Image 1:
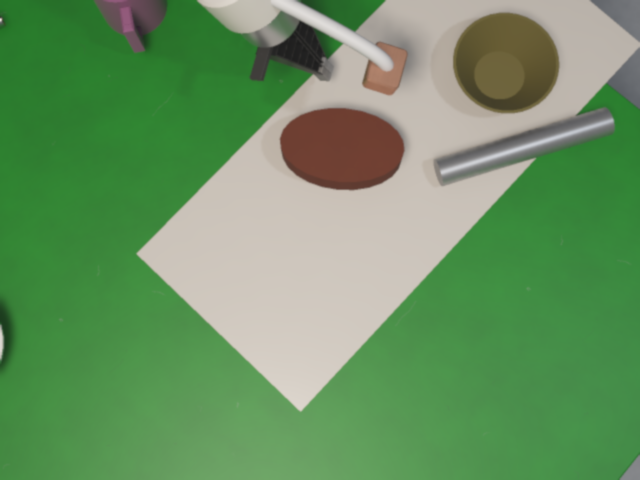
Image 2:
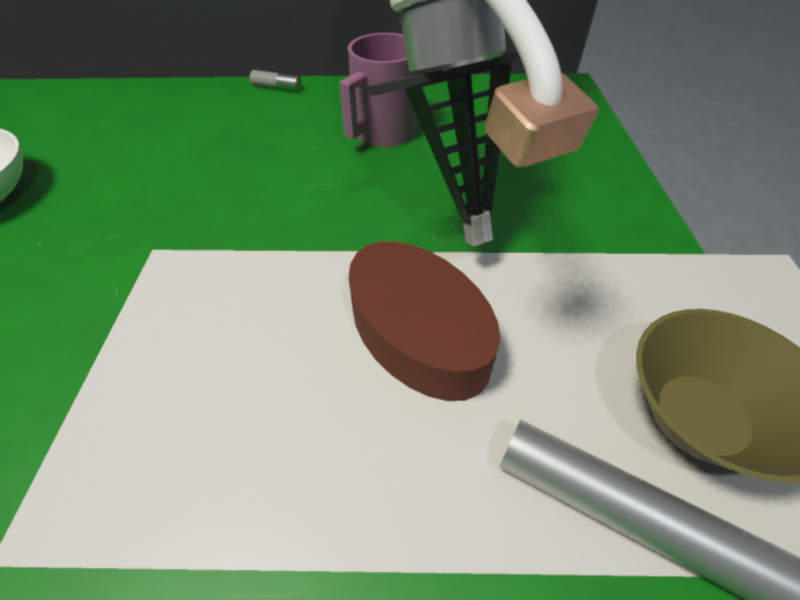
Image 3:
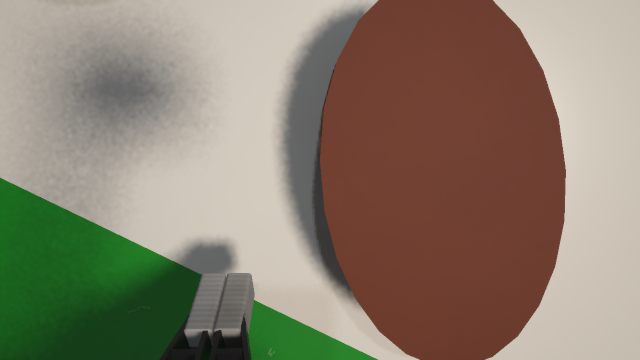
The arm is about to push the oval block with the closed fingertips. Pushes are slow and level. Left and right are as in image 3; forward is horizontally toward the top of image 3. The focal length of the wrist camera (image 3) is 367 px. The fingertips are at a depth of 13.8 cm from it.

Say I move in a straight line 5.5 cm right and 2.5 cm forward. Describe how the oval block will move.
It slides along with almost no turn.

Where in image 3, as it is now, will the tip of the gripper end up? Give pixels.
[376, 220]

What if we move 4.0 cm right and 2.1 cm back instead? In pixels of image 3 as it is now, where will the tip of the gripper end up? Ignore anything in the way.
[334, 333]

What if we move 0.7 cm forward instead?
[228, 266]
